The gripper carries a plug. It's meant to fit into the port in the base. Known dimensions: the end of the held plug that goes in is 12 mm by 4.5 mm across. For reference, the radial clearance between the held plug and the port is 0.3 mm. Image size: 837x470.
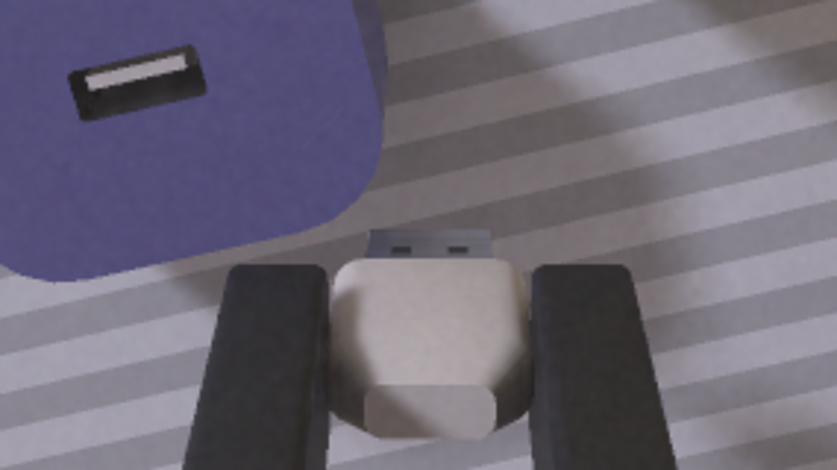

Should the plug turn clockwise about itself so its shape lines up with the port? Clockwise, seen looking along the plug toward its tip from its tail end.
No
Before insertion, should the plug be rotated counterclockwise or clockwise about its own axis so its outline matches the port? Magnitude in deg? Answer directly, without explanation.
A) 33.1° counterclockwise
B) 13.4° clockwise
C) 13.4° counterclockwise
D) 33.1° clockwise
C
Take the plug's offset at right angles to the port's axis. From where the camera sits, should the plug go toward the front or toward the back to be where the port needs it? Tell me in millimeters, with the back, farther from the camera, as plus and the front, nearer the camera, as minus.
-10.2 mm
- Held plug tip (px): (429, 250)
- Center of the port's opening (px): (137, 83)
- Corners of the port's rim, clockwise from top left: (65, 73), (194, 43), (209, 94), (81, 123)
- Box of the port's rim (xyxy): [65, 43, 209, 123]
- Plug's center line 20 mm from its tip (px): (429, 332)
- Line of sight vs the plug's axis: 21.1°
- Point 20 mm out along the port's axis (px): (108, 150)
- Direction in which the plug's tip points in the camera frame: [0.00, -0.35, 0.94]
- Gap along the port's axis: 2.1 mm
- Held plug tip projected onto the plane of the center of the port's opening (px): (429, 242)
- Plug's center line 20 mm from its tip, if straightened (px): (429, 332)
